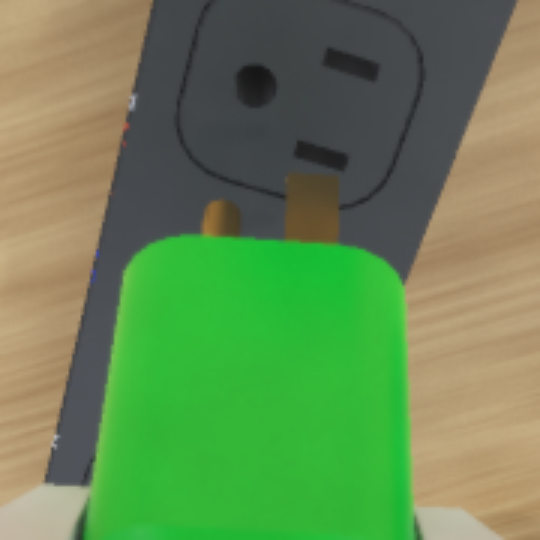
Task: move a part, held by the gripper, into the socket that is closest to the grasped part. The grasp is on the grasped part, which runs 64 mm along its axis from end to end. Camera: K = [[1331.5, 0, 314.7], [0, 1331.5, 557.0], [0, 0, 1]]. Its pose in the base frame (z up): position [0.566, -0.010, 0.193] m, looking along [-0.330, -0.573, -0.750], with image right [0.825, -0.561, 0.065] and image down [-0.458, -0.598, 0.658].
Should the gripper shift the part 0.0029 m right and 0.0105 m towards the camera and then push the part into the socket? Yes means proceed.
No. Tilt the part's rear end 13° towards the camera, pivoting on its tip. Roll it 13° clockwise, as seen from its rear end. Then make that move, and push it straight in.

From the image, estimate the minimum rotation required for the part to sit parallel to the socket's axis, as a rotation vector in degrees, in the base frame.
[-10, 8, -1]

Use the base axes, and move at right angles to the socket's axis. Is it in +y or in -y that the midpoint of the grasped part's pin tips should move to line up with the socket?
+y

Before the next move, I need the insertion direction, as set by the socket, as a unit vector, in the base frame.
[0.05, -0.06, -1.00]

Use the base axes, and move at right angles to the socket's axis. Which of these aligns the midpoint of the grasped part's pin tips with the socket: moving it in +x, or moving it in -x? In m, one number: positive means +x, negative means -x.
0.0088

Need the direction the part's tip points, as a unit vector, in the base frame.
[0.18, 0.12, -0.98]
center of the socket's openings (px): (298, 99)
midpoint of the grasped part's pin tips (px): (269, 215)
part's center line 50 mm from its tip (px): (252, 520)
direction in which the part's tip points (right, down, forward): [0.01, -0.79, 0.61]
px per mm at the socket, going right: 7.7
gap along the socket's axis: 0.0124 m
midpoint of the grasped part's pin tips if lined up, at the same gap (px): (297, 138)
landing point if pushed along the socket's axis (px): (272, 174)
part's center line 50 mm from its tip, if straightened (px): (253, 441)
